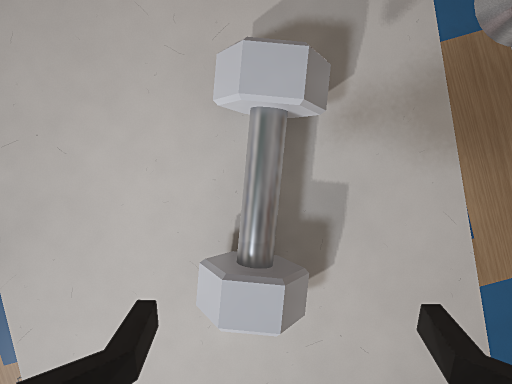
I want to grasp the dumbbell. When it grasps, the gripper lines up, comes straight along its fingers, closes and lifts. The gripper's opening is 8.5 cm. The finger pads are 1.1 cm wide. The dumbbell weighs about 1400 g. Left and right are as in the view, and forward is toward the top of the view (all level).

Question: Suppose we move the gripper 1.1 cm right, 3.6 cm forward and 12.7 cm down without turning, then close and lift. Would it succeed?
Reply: Yes.

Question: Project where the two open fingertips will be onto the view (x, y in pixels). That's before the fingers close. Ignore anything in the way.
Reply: [226, 184] and [355, 186]
